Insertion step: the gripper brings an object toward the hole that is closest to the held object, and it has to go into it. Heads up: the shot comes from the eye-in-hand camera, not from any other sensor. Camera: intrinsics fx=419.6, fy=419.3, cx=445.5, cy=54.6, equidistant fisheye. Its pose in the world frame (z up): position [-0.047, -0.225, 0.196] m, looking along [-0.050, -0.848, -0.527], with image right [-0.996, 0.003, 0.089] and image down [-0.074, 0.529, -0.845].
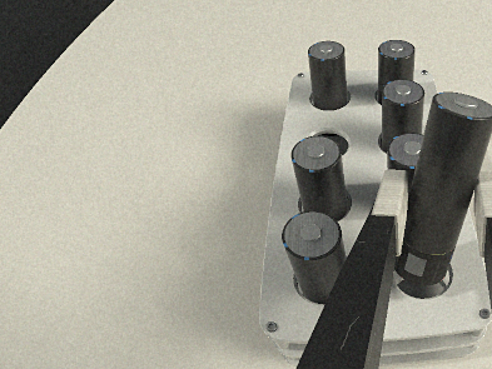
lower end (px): (419, 267)
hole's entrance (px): (421, 273)
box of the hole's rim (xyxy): [393, 250, 449, 297]
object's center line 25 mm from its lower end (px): (433, 218)
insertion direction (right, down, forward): [-0.09, 0.85, 0.53]
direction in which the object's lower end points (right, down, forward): [-0.23, 0.94, 0.24]
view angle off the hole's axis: 28.2 deg
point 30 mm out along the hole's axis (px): (425, 233)
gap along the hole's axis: 9 mm
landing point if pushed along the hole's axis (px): (418, 277)
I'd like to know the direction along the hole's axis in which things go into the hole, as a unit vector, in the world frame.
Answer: [0.00, 0.00, -1.00]
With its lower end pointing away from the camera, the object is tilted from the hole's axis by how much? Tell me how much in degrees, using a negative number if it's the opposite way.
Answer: -17.8
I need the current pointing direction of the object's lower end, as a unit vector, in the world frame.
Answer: [0.15, 0.30, -0.94]
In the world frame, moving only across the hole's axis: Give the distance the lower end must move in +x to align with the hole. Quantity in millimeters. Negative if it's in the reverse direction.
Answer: -1
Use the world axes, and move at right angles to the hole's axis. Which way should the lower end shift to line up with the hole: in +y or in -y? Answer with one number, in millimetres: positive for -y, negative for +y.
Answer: 2
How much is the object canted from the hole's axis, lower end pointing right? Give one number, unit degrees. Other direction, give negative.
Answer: -7.7
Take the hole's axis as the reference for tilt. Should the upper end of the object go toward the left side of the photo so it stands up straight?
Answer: Yes
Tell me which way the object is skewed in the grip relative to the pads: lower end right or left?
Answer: left
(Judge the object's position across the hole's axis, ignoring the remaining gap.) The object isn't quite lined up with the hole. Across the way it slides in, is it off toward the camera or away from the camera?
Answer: toward
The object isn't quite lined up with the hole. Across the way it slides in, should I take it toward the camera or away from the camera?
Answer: away
